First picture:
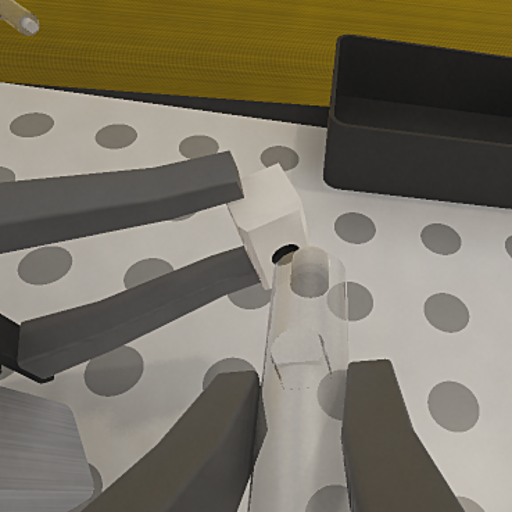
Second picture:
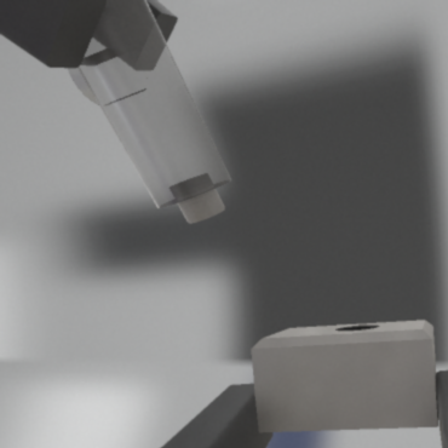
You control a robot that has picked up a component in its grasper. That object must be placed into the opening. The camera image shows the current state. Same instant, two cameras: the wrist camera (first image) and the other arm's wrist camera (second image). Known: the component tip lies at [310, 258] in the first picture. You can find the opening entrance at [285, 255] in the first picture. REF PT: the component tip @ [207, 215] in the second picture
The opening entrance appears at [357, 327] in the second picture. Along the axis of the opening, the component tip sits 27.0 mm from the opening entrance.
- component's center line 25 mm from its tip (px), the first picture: [307, 349]
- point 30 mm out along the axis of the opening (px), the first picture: [327, 330]
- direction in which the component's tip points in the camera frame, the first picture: [-0.02, -0.73, 0.68]
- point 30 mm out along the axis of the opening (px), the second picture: [346, 187]
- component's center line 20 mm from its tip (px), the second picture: [159, 123]
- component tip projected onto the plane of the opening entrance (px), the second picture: [218, 335]
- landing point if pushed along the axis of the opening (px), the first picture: [267, 183]
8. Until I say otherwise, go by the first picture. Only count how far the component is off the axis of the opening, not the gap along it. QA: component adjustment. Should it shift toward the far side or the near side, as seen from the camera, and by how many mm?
Far side, 31.8 mm
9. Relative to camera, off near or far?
Near
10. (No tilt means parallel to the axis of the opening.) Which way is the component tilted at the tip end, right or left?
Right
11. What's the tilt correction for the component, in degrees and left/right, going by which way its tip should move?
23° left
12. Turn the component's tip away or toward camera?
toward
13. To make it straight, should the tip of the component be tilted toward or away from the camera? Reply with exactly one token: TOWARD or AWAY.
TOWARD
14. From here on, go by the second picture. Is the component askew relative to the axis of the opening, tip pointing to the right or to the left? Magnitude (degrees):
19 degrees right
